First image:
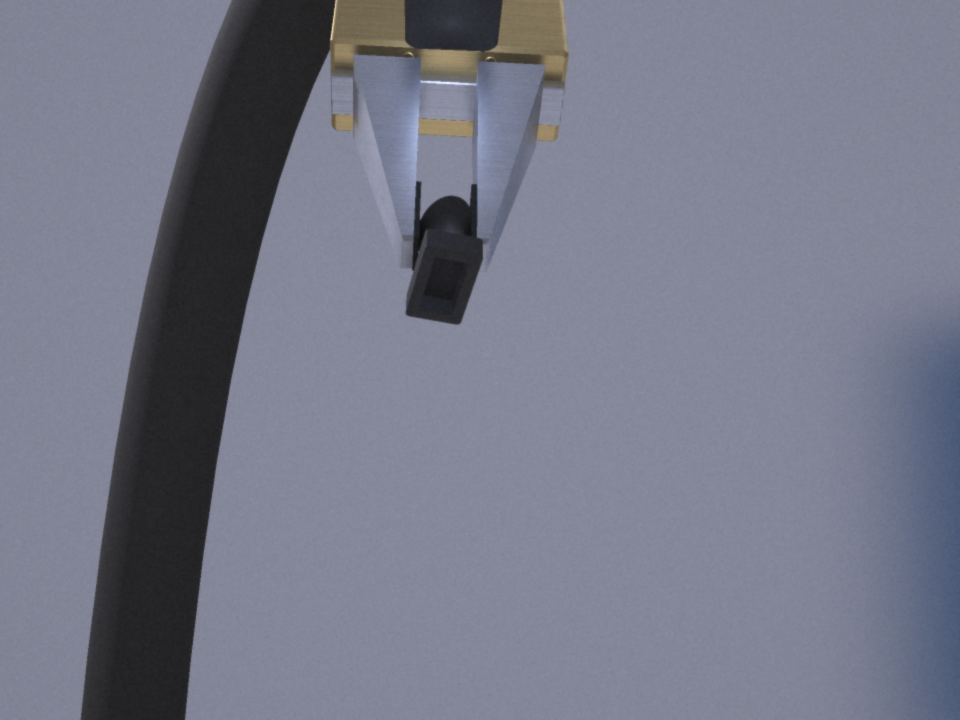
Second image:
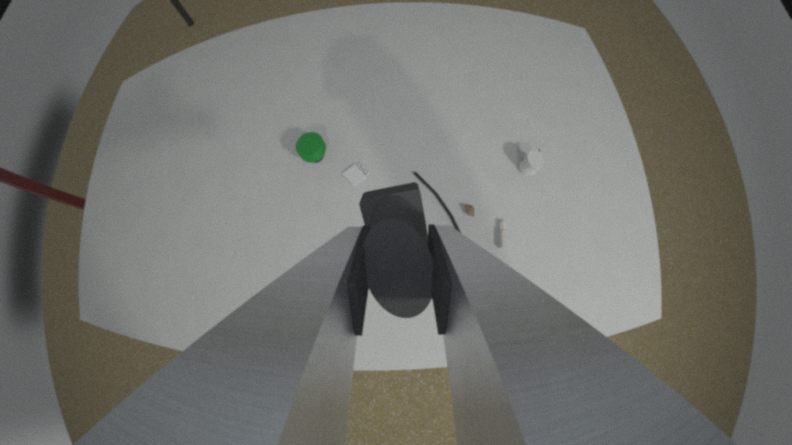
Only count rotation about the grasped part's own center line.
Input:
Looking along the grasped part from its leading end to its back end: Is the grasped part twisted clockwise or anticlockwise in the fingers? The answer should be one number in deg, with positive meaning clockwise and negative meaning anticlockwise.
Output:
+11
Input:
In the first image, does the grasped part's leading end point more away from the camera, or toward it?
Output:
toward
